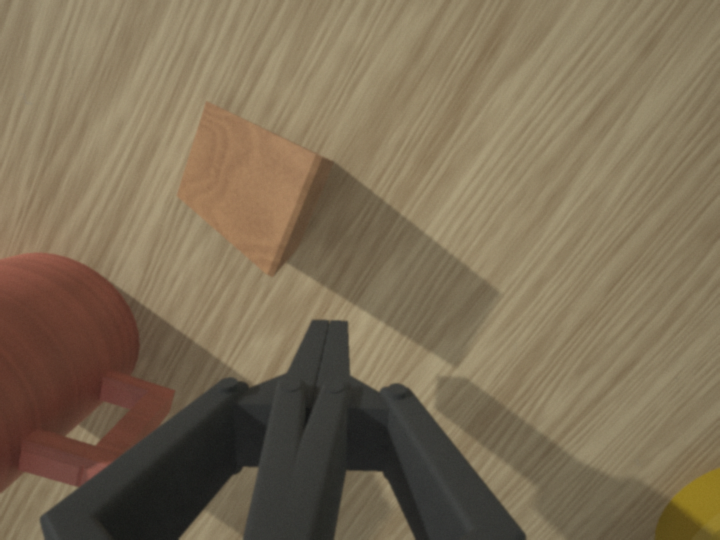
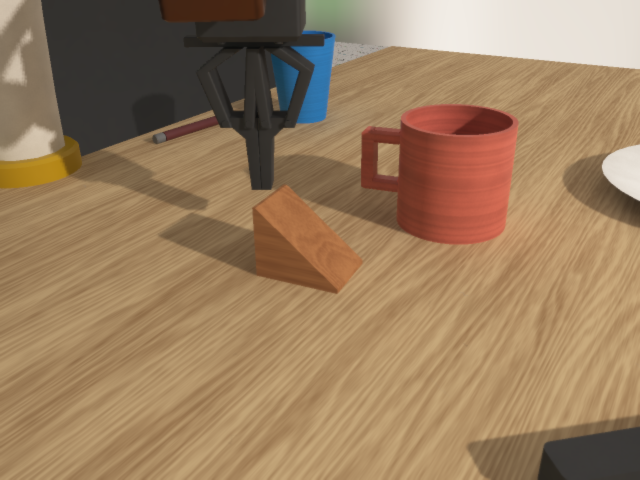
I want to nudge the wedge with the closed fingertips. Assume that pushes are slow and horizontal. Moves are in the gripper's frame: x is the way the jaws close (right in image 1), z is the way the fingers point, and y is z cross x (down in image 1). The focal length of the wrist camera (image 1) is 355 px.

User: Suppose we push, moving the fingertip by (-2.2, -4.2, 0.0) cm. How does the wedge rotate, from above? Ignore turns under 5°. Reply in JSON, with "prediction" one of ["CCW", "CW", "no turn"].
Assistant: {"prediction": "CW"}

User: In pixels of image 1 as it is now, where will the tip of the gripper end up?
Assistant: (266, 226)

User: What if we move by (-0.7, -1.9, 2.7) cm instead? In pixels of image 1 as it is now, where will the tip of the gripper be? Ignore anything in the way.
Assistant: (320, 273)
